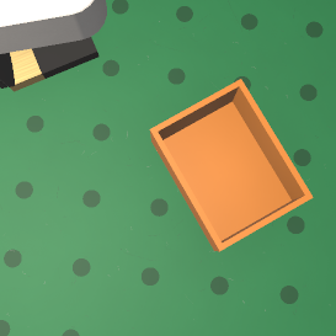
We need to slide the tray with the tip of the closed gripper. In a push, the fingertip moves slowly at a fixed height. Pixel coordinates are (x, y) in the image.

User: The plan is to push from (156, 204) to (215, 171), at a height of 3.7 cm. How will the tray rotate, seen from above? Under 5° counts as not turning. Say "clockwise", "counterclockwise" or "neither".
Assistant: neither

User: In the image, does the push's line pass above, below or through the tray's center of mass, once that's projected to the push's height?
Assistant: Through it

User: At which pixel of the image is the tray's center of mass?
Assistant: (226, 168)

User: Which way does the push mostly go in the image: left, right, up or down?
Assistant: right
